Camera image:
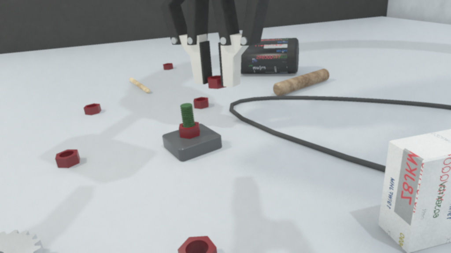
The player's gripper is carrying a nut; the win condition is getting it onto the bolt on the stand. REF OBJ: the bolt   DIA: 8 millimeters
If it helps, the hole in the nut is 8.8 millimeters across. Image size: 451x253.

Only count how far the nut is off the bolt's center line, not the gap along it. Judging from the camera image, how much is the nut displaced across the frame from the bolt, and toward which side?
22.4 mm toward the right
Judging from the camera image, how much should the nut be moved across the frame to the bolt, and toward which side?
22.4 mm toward the left
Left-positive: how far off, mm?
-22.4 mm
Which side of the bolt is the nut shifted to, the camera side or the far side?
The far side, 28.2 mm.
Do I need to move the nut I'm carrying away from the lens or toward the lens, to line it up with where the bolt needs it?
I need to move it toward the lens.
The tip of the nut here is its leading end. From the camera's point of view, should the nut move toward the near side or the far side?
Toward the near side.
